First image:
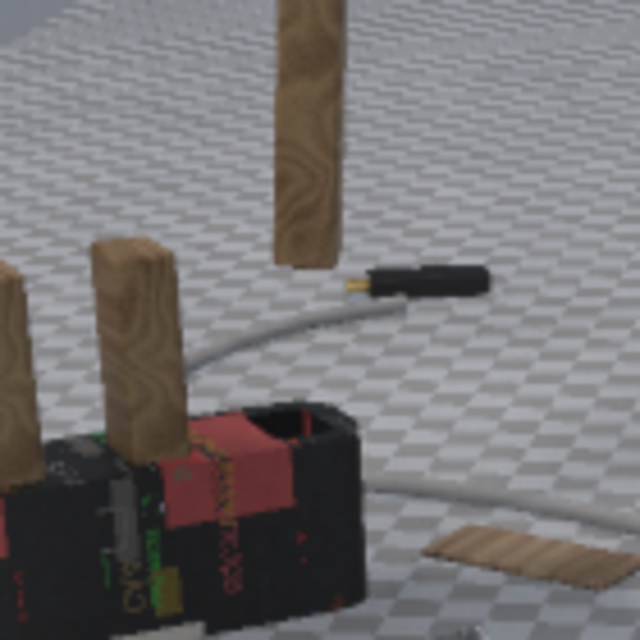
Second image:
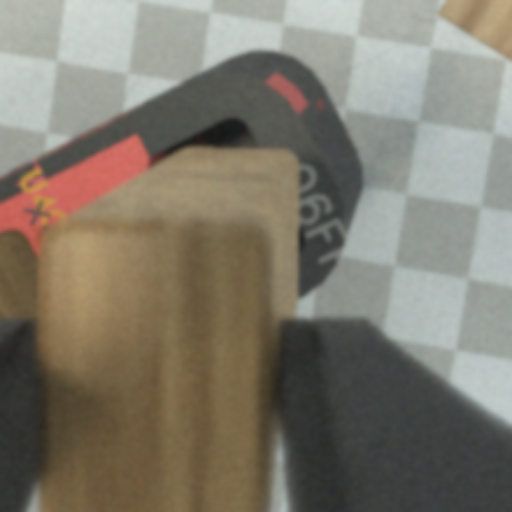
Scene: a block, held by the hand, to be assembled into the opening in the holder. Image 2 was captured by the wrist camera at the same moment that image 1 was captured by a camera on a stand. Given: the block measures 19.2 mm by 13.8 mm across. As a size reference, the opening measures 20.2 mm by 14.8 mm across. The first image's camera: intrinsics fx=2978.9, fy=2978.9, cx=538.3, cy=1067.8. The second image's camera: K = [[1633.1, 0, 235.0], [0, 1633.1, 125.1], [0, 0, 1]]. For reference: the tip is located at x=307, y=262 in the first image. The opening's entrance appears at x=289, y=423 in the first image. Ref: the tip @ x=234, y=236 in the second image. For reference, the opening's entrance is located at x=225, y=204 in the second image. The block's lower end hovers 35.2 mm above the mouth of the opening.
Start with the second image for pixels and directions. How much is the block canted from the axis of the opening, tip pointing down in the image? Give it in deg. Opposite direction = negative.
+5

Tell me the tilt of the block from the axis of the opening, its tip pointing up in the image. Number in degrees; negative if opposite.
-5

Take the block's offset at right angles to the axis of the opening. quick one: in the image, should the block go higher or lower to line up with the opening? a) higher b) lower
b

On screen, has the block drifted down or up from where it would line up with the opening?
Up

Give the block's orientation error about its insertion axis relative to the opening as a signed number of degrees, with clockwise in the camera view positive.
28°

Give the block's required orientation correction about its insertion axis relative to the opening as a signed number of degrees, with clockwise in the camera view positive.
-28°

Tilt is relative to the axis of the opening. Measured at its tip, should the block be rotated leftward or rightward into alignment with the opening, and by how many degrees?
Rightward, 4°

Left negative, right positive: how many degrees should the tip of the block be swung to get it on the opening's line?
4°
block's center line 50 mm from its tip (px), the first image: x=312, y=21
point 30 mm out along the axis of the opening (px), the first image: x=281, y=289
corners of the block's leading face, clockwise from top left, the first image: x=283, y=254, x=338, y=257, x=332, y=270, x=275, y=267
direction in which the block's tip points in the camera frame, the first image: [-0.05, 0.91, 0.41]
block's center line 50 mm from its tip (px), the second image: x=197, y=303
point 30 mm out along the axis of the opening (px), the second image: x=189, y=250
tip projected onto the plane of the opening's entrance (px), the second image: x=270, y=185
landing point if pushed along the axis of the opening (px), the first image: x=316, y=419
